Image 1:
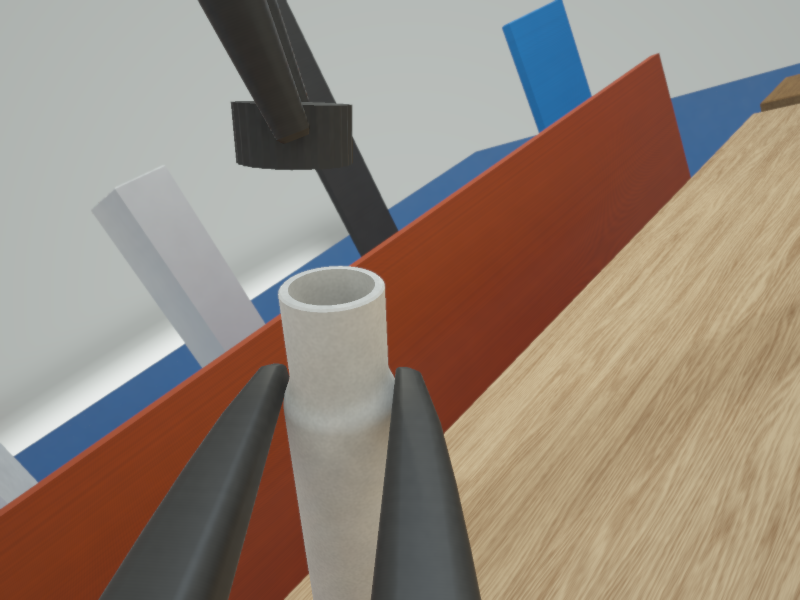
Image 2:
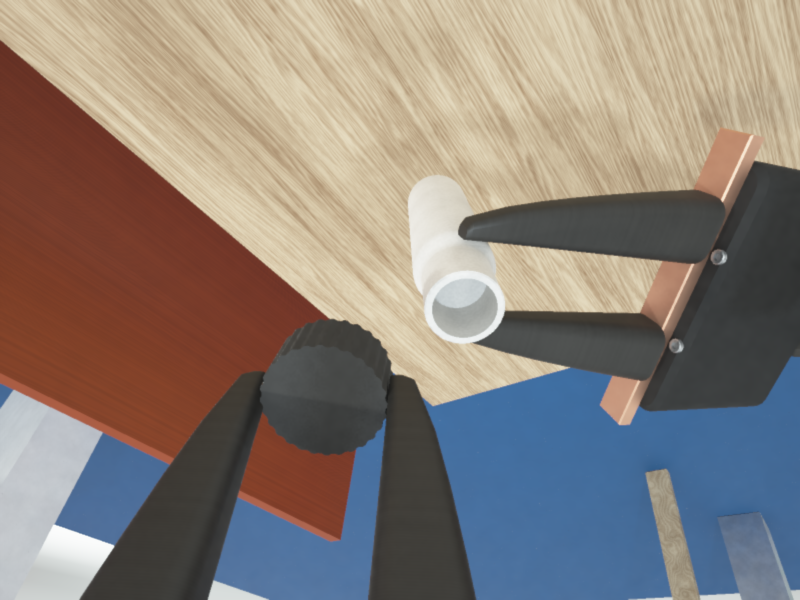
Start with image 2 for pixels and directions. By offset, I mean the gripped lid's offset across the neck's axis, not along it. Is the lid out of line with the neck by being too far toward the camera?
No
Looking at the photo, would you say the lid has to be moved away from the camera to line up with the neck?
No
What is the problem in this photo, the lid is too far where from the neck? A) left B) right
A
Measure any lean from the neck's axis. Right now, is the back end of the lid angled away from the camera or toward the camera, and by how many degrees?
Toward the camera, 3 degrees
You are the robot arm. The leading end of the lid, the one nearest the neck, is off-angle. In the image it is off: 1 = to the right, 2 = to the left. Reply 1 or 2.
1
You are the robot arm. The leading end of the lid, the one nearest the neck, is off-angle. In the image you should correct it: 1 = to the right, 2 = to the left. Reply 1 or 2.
2
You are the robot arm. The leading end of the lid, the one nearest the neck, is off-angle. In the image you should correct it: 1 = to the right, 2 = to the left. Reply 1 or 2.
2
